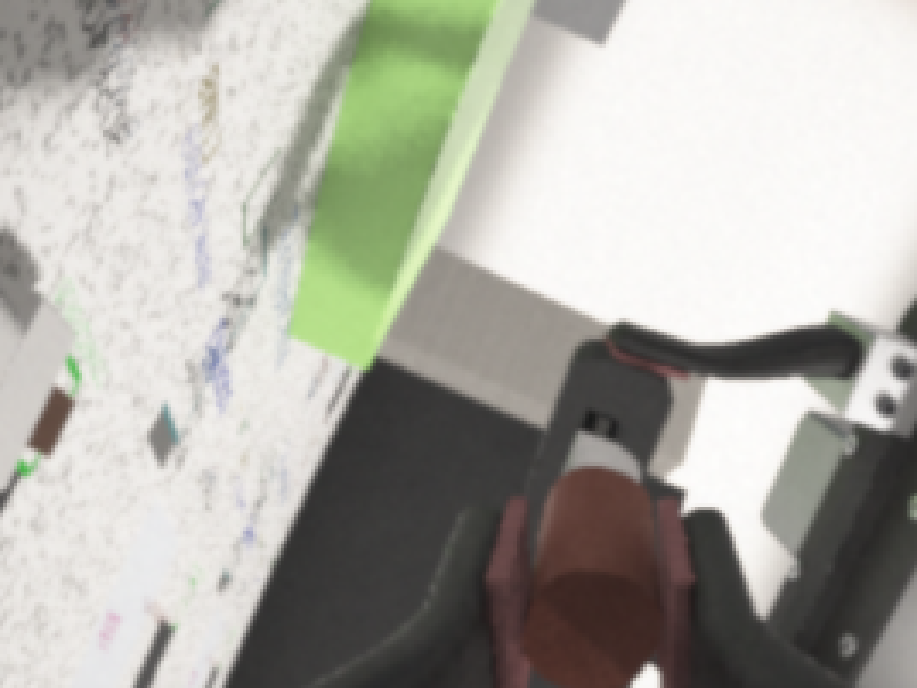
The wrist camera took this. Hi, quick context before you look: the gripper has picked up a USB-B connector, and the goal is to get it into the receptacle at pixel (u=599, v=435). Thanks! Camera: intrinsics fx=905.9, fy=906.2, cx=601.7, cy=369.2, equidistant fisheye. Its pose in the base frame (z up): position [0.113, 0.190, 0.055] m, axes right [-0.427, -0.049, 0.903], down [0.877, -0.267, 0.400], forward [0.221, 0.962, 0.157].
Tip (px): [598, 473]
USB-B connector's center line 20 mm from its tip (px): [595, 551]
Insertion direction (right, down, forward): [0.01, -0.24, 0.97]
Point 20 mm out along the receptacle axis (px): [598, 473]
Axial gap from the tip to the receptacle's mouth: 66.6 mm
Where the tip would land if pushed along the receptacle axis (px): [603, 343]
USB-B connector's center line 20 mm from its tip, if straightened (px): [594, 552]

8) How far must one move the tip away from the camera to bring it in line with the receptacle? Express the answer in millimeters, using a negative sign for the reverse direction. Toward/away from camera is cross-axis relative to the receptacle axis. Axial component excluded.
17.4

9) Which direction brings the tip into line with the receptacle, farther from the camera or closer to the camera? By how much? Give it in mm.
17.4 mm farther

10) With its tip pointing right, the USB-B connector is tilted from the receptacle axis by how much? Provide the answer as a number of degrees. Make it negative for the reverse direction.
0

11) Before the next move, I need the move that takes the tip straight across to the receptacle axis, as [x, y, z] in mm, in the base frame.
[16.0, -0.4, 6.8]

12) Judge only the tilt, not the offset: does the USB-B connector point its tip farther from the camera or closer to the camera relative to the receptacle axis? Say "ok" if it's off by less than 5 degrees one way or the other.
ok

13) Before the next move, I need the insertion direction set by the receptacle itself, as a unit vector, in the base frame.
[0.00, 1.00, 0.07]

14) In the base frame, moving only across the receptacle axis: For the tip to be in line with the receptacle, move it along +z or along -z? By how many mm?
6.8 mm +z

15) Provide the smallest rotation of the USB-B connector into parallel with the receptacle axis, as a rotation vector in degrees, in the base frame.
[0, 0, 0]
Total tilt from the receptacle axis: 0 degrees
